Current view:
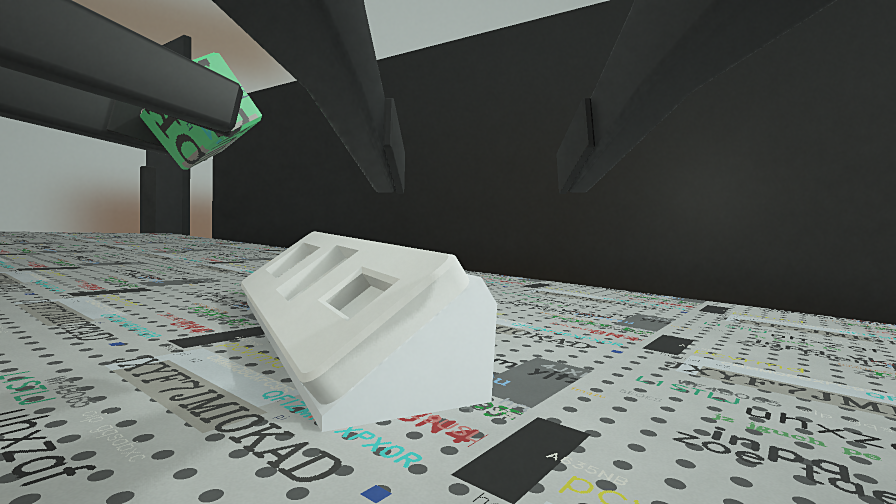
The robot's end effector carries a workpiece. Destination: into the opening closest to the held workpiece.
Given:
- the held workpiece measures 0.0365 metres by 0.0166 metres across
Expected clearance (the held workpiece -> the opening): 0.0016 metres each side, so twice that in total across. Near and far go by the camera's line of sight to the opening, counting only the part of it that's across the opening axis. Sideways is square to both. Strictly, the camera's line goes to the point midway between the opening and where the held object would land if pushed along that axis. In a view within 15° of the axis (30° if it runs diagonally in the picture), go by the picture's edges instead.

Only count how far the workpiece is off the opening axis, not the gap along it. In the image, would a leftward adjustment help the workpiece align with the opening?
No
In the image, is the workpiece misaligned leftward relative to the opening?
Yes
